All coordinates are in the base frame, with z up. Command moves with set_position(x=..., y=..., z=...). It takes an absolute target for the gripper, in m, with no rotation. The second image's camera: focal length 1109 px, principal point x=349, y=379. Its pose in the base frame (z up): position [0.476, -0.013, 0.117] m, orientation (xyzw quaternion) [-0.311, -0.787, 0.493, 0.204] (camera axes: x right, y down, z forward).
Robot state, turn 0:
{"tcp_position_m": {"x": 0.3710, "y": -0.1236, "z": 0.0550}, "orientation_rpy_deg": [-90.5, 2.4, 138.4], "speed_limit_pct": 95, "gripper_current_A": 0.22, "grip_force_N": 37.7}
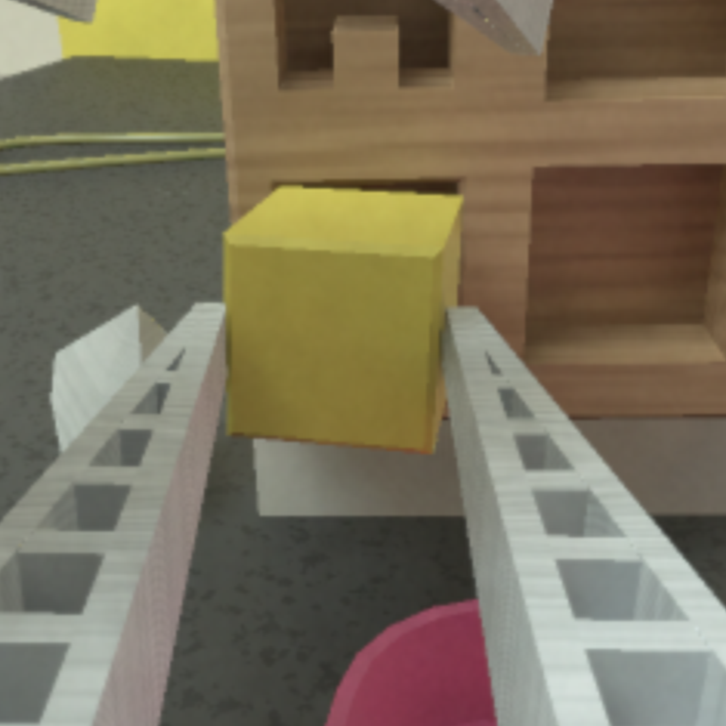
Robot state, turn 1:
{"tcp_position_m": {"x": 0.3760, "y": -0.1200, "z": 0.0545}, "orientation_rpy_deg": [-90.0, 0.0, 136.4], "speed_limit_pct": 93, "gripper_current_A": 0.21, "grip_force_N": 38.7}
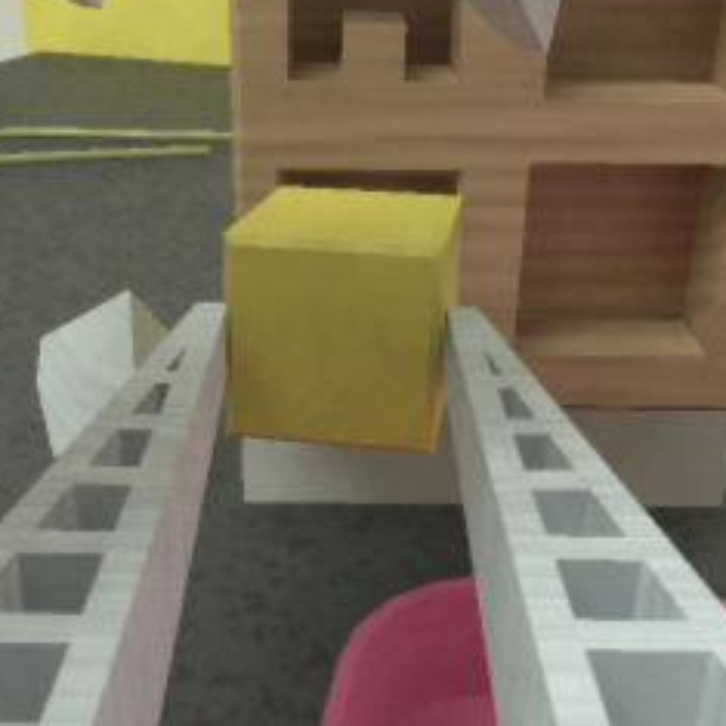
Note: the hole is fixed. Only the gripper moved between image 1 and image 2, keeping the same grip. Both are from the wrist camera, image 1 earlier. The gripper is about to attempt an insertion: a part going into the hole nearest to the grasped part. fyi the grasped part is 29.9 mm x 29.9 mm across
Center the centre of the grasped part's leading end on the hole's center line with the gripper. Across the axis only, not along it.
set_position(x=0.3760, y=-0.1200, z=0.0546)
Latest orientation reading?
[-90.0, 0.0, 136.4]
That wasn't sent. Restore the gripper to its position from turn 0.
set_position(x=0.3710, y=-0.1236, z=0.0550)
